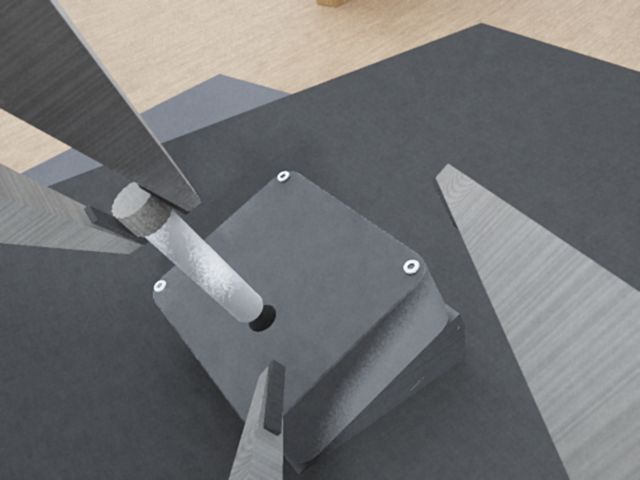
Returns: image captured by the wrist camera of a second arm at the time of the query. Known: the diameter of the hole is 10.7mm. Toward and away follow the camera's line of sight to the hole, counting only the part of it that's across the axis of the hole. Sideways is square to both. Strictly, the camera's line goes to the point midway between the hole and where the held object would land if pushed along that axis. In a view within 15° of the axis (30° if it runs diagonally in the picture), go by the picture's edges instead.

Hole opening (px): (262,318)
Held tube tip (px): (250,309)
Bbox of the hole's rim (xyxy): [248, 304, 276, 331]
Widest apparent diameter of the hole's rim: 31 px
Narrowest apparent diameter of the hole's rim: 23 px
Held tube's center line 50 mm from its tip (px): (149,214)
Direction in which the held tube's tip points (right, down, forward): [0.44, 0.57, 0.70]
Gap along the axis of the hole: 16 mm
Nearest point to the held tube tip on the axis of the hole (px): (239,292)
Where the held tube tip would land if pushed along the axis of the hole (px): (273,334)
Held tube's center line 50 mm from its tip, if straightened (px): (158,208)

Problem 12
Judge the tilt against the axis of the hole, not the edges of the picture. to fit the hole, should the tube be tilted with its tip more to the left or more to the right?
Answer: left

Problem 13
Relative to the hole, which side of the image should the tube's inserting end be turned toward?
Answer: Left

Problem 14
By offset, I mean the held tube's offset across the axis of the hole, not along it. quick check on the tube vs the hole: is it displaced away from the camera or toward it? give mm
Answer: toward the camera, 9 mm

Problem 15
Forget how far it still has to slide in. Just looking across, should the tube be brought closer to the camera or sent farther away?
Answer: farther away
